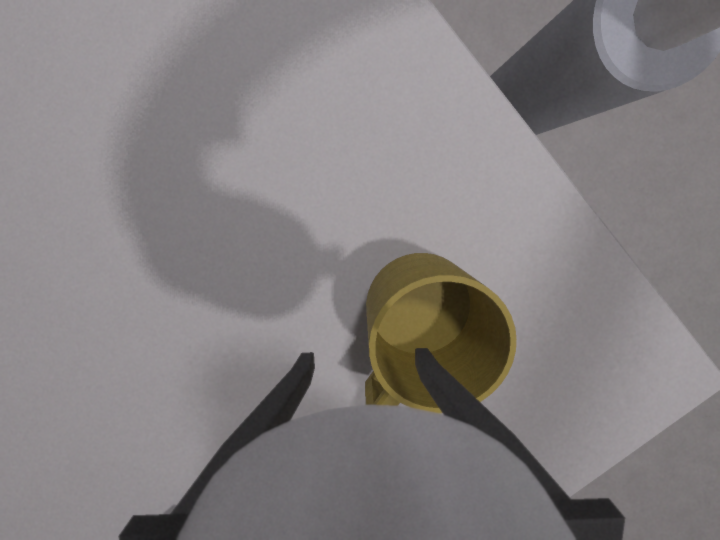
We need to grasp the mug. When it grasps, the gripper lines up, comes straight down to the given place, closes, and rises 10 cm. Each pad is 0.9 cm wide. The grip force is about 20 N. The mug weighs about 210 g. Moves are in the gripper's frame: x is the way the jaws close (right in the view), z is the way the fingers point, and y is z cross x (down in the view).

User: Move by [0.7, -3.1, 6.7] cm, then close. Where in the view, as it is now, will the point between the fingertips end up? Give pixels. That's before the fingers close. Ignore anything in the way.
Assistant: [371, 268]

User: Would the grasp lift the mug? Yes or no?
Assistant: No

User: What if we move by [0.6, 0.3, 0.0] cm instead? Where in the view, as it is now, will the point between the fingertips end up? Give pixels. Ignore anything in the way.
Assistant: [377, 364]

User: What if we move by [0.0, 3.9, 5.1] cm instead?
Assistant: [365, 379]

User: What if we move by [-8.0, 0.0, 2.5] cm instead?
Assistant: [220, 344]

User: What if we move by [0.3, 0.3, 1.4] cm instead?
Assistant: [370, 352]
